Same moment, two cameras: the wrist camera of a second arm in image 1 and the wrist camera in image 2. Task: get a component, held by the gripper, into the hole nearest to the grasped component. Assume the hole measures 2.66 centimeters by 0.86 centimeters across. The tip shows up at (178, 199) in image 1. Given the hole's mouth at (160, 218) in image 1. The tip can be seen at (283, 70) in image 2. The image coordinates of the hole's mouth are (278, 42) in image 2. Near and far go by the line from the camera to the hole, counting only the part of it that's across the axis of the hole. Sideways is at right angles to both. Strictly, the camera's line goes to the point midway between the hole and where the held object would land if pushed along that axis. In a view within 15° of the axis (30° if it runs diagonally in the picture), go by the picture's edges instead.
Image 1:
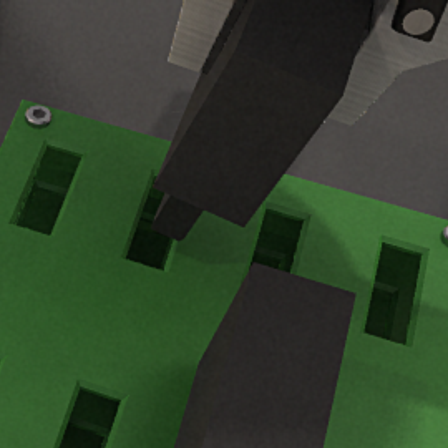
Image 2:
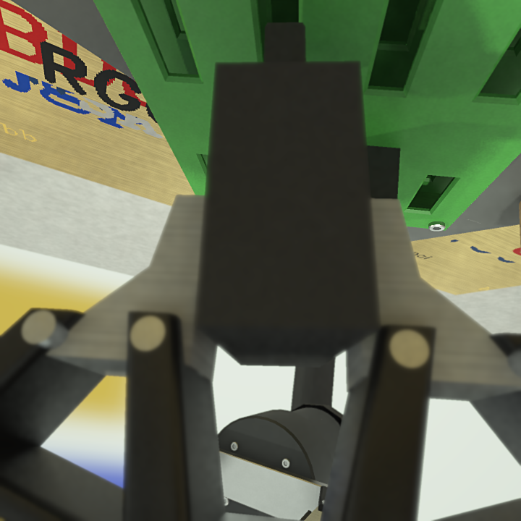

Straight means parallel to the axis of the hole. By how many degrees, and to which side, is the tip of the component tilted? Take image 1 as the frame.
8° to the left

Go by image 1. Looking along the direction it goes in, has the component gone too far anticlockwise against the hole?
No

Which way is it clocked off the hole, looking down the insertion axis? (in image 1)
Clockwise

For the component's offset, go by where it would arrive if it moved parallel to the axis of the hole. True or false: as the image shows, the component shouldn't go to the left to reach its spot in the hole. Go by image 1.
False

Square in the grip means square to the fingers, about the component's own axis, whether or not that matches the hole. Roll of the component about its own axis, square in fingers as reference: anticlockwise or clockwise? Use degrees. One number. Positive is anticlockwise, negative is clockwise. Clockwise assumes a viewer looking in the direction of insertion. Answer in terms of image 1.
-3
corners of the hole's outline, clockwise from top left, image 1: (155, 172), (192, 183), (164, 267), (126, 256)
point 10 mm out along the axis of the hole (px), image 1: (172, 188)
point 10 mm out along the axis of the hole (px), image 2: (271, 79)
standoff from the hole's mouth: 7.4 mm
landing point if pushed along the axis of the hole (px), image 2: (288, 43)
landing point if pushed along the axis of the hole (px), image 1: (169, 221)
